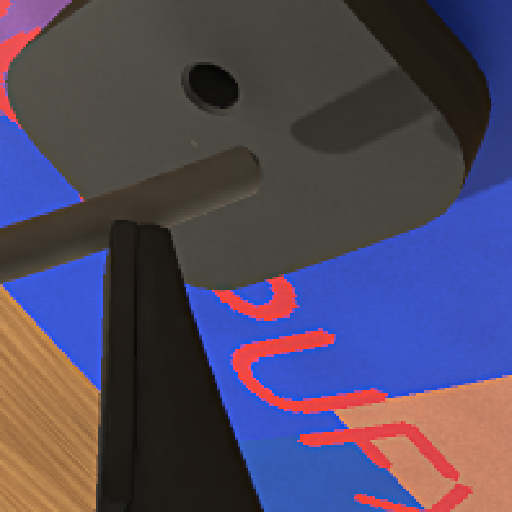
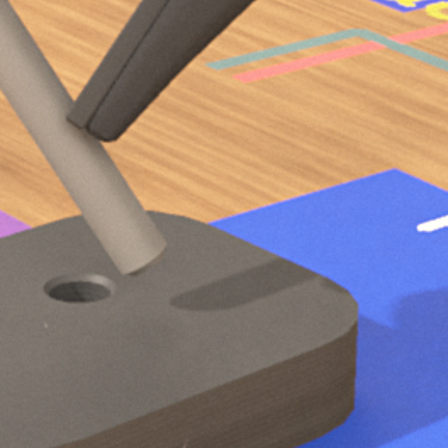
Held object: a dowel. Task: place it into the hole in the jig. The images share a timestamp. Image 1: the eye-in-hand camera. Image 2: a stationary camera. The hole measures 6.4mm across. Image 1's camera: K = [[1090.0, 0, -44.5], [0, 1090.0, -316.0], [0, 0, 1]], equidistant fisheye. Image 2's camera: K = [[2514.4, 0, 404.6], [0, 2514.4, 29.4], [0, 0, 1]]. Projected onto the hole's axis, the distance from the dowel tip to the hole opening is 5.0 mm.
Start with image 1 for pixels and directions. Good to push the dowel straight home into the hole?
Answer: No. Tilt the dowel's tail end 32° right and 12° towards the camera, pivoting on its tip. Move the dowel 8.9 mm left and 1.0 mm towards the camera. Then slide it straight in.
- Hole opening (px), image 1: [211, 89]
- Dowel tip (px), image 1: [253, 166]
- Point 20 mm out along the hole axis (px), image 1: [118, 207]
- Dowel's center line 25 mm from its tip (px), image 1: [36, 244]
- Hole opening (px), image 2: [79, 288]
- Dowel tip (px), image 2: [148, 264]
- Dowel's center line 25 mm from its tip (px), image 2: [17, 65]
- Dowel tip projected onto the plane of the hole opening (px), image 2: [147, 309]
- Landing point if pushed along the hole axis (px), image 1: [272, 137]

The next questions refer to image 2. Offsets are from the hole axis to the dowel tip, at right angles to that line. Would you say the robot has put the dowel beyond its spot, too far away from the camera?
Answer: No

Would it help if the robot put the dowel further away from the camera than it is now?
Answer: Yes
